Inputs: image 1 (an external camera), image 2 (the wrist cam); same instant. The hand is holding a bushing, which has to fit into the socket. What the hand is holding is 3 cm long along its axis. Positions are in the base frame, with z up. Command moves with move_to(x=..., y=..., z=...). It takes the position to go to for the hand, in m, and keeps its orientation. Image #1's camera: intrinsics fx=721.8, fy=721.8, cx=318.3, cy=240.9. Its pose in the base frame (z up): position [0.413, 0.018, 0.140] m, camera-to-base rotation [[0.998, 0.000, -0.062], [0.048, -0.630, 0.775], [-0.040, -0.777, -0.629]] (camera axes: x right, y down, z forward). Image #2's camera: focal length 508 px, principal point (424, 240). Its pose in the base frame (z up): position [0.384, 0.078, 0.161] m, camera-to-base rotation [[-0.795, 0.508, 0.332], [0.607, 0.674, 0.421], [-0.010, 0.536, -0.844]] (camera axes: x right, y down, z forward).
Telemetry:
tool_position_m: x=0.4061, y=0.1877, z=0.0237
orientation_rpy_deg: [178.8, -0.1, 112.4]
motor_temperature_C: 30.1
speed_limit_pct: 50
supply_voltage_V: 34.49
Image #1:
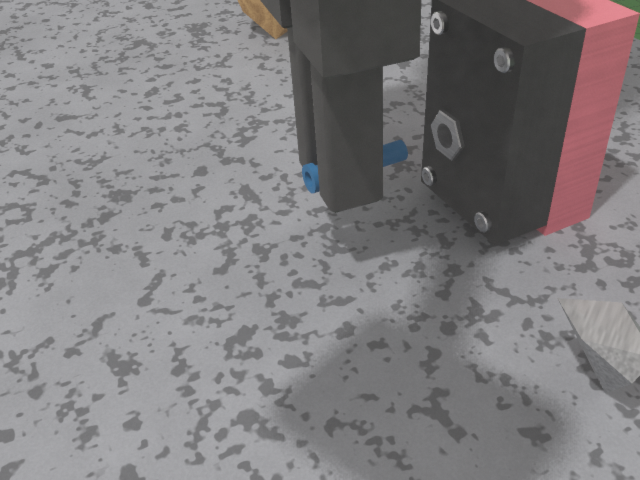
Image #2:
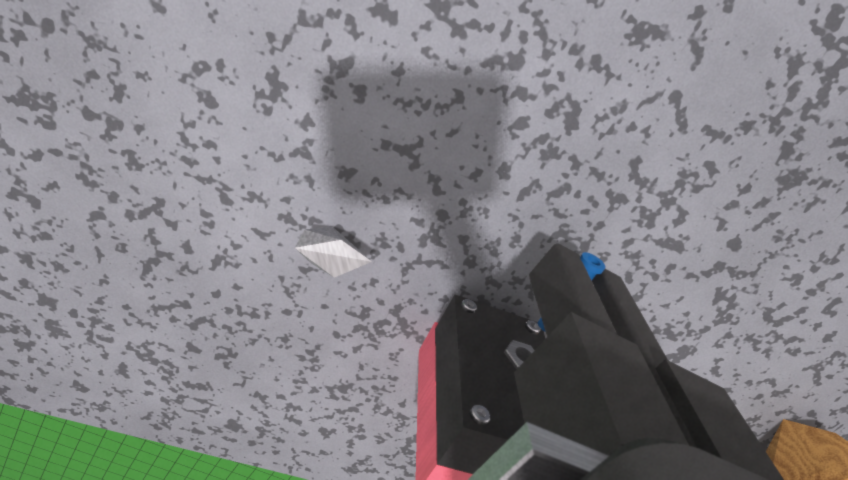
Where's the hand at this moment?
x=0.4061, y=0.1877, z=0.0237
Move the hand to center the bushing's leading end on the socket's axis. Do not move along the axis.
move_to(x=0.4061, y=0.1877, z=0.0238)
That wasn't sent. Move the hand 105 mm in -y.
move_to(x=0.4061, y=0.0827, z=0.0237)
